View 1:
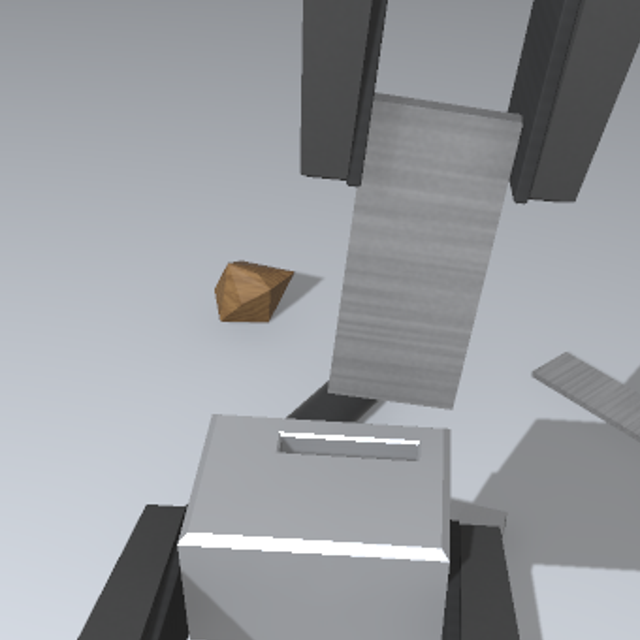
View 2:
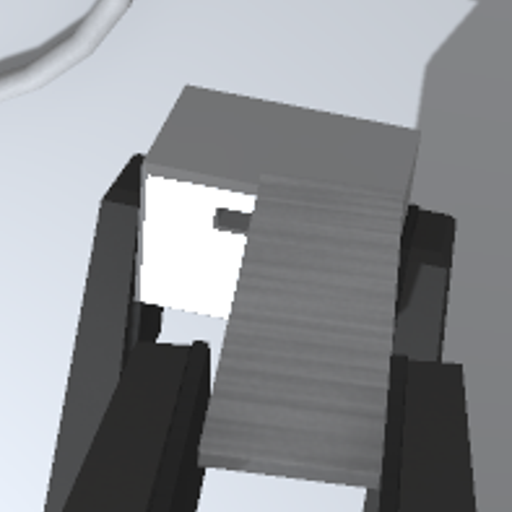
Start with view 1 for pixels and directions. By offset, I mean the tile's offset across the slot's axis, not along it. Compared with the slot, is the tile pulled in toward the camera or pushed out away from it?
Pushed out
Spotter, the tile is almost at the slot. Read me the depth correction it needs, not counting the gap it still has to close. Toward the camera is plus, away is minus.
+9.0 mm
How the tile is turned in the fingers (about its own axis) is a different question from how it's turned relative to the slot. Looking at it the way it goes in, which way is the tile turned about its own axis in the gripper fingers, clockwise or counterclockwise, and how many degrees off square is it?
4.8° clockwise
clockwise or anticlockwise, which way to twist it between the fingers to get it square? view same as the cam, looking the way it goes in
anticlockwise
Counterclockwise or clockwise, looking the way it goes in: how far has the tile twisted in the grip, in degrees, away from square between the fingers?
clockwise, 4.8 degrees
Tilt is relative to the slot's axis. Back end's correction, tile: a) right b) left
b
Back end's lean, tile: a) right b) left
a
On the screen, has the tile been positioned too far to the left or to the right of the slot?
It has been positioned too far to the right.
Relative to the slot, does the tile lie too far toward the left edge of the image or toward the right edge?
It lies too far toward the right edge.
